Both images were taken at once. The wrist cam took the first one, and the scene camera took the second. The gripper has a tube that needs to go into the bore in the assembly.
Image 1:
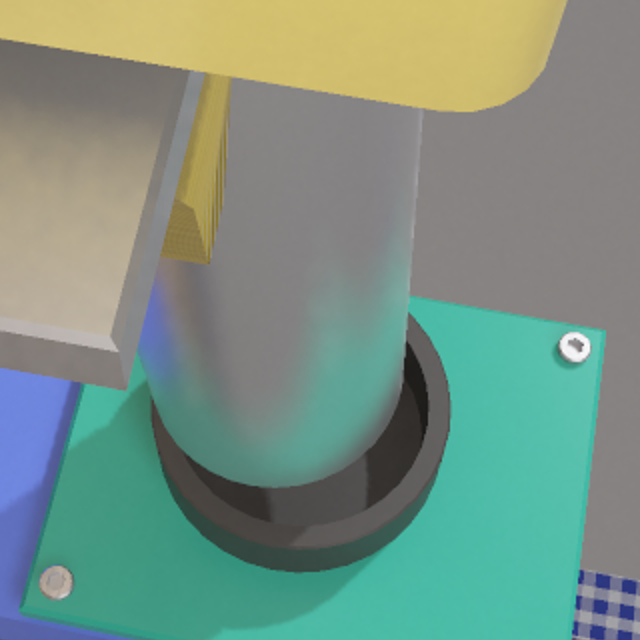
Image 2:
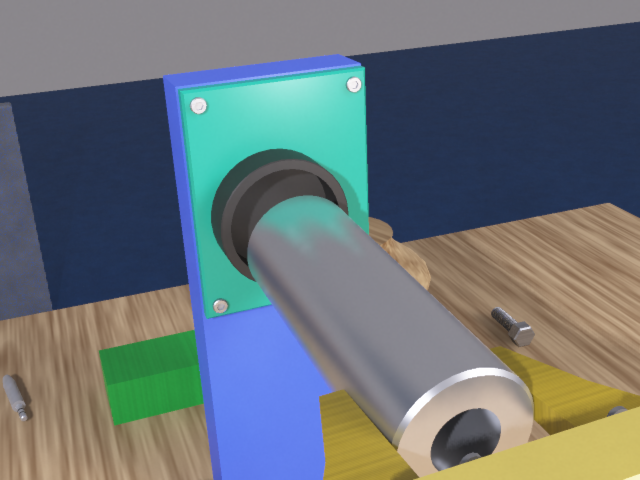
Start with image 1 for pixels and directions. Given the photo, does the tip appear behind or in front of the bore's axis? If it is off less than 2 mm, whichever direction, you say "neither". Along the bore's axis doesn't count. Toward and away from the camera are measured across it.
neither
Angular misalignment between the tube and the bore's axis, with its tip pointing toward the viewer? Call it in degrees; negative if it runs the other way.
1
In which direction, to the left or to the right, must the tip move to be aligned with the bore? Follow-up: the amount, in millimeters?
Right, 4 mm
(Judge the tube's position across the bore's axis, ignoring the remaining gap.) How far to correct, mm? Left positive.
-4 mm
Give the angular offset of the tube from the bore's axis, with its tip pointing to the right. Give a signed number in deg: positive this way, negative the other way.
3
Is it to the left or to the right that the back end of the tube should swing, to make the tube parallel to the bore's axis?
Right
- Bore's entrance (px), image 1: [300, 402]
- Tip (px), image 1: [276, 366]
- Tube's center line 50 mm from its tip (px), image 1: [256, 210]
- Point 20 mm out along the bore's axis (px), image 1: [301, 354]
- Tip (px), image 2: [300, 247]
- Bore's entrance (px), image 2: [286, 224]
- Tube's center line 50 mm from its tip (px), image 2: [356, 313]
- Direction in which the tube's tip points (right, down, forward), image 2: [-0.36, -0.40, 0.84]
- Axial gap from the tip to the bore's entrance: 14 mm
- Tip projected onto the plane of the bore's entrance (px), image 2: [287, 234]
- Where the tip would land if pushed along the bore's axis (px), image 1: [276, 398]
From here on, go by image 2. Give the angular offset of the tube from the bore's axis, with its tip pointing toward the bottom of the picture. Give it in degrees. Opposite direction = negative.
-3
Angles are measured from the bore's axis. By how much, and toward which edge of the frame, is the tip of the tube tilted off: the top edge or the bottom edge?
3° toward the top edge
